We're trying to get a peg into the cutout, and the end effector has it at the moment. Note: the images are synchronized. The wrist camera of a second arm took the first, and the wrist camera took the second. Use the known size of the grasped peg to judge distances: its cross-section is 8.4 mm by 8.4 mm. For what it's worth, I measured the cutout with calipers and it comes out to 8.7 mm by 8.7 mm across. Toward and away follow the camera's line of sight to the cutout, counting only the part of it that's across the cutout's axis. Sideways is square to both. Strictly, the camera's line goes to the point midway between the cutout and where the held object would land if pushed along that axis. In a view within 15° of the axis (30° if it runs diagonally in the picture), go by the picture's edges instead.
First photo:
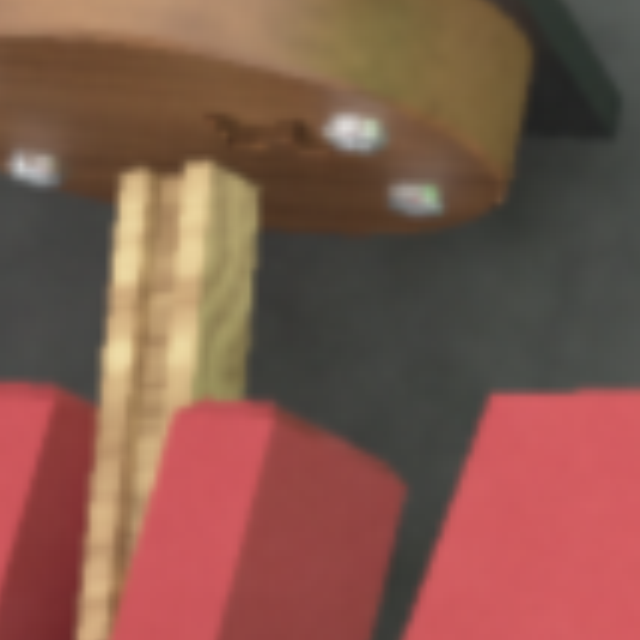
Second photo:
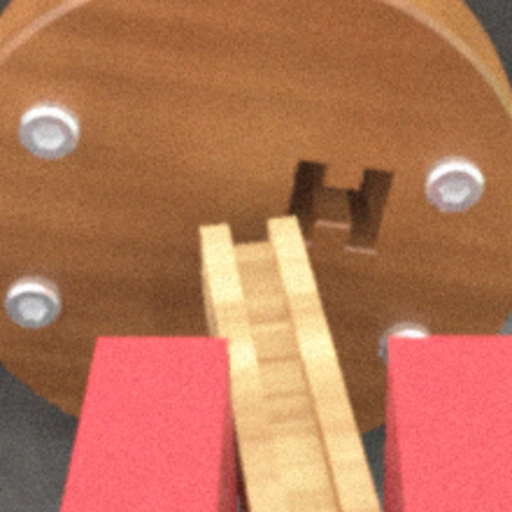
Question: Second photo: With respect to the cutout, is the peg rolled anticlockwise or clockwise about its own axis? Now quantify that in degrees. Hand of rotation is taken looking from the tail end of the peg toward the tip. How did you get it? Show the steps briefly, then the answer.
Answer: Across its tip, its midline runs from [202, 265] to [295, 254]
Matched to the cutout, that would run from [202, 258] to [294, 261]
So it's rolled about 11° anticlockwise
=> 11° anticlockwise
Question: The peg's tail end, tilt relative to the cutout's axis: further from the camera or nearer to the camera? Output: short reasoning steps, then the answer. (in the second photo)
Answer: If it were straight, the peg would be seen about 37° from end-on
It's seen about 39° from end-on
Its tail end leans 39 - 37 = 2° further from the camera, so its tip points nearer to the camera
=> Further
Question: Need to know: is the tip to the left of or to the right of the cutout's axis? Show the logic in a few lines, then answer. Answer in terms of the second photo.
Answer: Tip at [249, 259], cutout at [337, 207]
Gap along the axis ≈ 3.6 mm
Pushed straight in, it lands at [249, 235]
Its miss has a component of 89.6 px to the left
Scale that way ≈ 10.99 px/mm
Offset = 89.6 / 10.99 = 8.2 mm
=> Left
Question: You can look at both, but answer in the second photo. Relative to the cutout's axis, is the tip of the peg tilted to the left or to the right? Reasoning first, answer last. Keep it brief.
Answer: Tip at [249, 259]
20 mm back along its center line: [286, 424]
If it were straight, that would be at [249, 420]
The difference has a component of 36.7 px to the right
At about 13.22 px/mm, that's 36.7 / 13.22 = 2.8 mm
Its tail end leans asin(2.8 / 20) = 8° that way, so its tip points to the left
=> Left
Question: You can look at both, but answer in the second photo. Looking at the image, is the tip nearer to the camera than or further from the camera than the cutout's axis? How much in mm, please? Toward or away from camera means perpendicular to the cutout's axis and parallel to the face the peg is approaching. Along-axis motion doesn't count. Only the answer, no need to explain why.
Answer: 2.6 mm further
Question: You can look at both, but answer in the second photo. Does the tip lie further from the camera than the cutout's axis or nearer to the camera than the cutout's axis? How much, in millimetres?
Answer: 2.6 mm further
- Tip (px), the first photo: [191, 181]
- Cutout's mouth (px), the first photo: [266, 133]
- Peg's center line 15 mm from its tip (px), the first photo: [177, 346]
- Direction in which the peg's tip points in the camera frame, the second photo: [-0.16, -0.53, 0.84]
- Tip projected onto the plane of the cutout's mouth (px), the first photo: [200, 143]
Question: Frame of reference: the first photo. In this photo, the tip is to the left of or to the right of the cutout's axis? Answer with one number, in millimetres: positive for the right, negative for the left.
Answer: -5.2
